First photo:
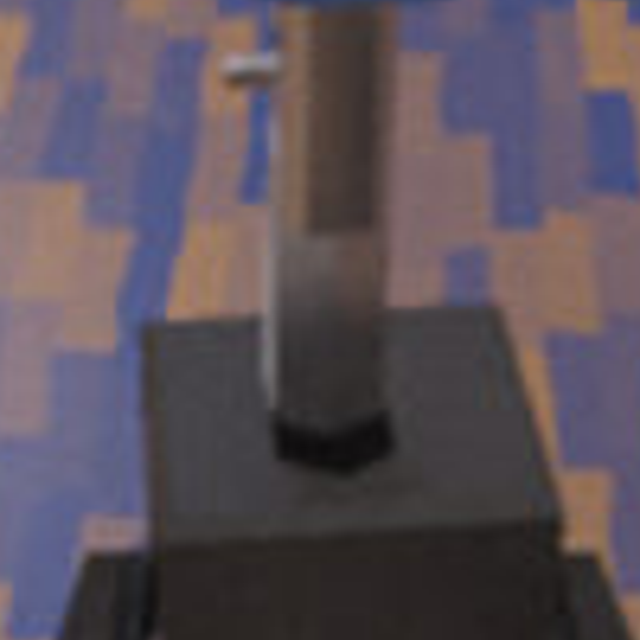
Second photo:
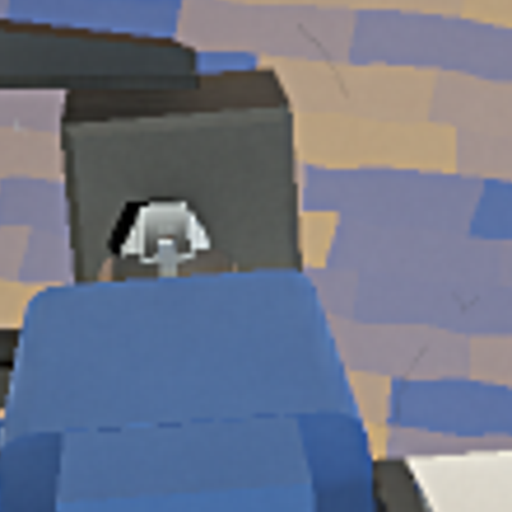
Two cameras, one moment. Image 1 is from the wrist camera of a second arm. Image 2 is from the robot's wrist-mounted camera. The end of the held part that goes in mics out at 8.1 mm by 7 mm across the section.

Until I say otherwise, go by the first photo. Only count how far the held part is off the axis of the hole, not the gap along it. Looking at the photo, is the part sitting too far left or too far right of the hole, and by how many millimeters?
Too far left, 0.7 mm

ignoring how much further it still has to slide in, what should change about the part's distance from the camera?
make it closer

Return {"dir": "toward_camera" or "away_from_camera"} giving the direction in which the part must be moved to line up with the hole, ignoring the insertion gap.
{"dir": "toward_camera"}

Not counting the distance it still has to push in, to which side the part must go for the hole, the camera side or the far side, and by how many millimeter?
To the camera side, 1.2 mm.
